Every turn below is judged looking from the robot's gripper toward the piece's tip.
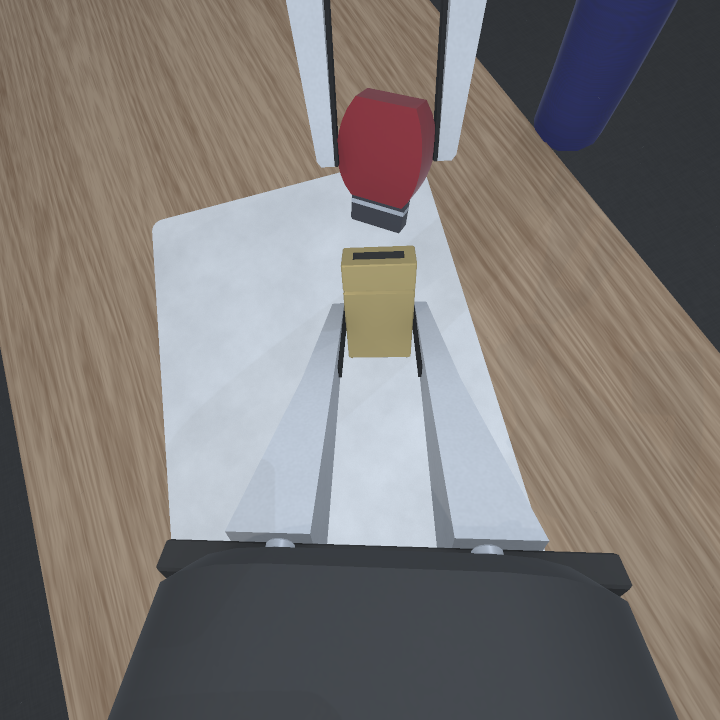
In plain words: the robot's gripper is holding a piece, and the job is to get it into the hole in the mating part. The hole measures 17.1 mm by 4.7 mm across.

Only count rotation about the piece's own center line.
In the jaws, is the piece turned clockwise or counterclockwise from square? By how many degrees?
clockwise, 24.7°
